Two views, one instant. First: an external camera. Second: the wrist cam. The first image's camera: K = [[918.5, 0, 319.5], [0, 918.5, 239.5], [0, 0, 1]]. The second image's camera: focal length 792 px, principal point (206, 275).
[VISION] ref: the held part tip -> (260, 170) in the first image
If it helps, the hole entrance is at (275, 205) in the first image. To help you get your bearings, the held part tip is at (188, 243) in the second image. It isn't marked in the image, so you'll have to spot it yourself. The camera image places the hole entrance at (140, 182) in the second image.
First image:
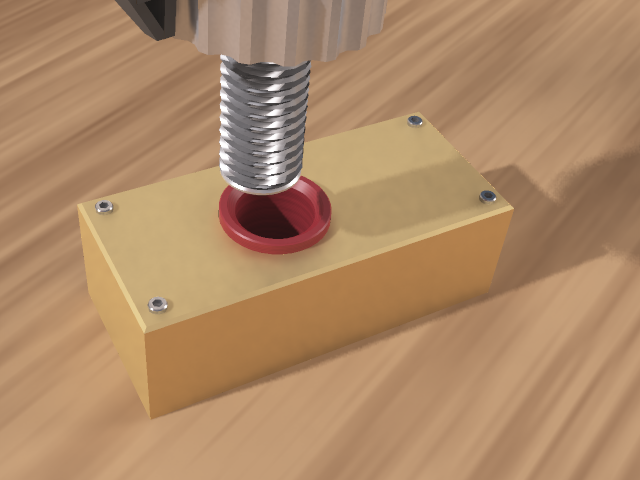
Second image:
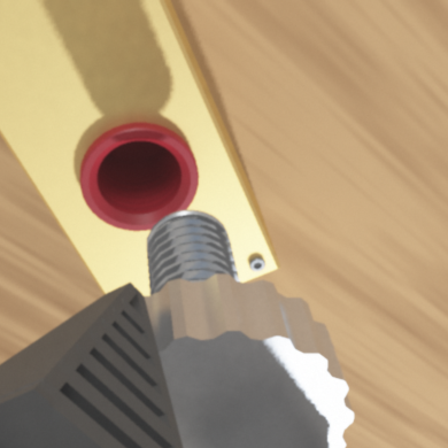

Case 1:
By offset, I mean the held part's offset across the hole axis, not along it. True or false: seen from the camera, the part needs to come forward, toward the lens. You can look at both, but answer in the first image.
False

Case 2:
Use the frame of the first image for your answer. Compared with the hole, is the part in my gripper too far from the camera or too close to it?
It's too close to the camera.

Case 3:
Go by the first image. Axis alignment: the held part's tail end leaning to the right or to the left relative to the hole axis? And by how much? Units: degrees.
0°

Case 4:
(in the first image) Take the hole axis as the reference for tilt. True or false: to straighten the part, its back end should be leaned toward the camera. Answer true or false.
true

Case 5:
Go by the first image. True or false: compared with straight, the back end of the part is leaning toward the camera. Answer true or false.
false

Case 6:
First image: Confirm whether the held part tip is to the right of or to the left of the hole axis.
left

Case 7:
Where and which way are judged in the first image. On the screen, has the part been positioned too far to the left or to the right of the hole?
It has been positioned too far to the left.

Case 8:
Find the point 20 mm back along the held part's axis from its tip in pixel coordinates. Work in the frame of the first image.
(264, 99)

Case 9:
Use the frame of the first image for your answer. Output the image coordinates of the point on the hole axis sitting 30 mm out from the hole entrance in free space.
(282, 111)

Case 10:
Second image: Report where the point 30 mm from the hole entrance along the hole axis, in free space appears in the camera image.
(149, 253)

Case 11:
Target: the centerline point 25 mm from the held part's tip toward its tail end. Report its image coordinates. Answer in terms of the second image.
(198, 312)

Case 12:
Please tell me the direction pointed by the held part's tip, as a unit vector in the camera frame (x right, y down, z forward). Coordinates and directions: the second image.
[-0.11, -0.60, 0.79]

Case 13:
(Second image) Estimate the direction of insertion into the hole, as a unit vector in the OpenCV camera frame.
[-0.14, -0.60, 0.79]

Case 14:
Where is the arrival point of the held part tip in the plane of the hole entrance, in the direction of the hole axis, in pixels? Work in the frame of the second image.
(178, 198)

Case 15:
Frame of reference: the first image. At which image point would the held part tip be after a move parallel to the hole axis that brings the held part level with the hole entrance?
(257, 230)
